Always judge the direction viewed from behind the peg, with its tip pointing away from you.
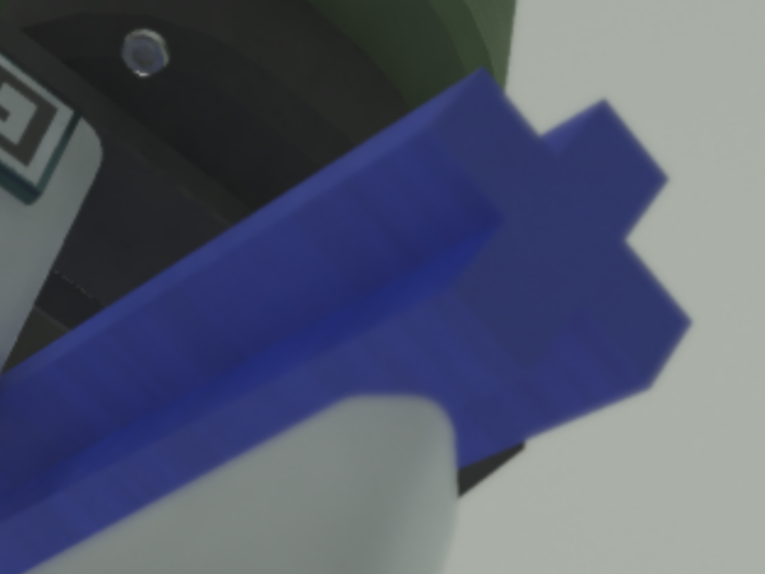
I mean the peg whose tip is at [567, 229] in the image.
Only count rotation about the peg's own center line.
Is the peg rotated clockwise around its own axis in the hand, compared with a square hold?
No
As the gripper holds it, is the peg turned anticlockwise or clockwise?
Anticlockwise
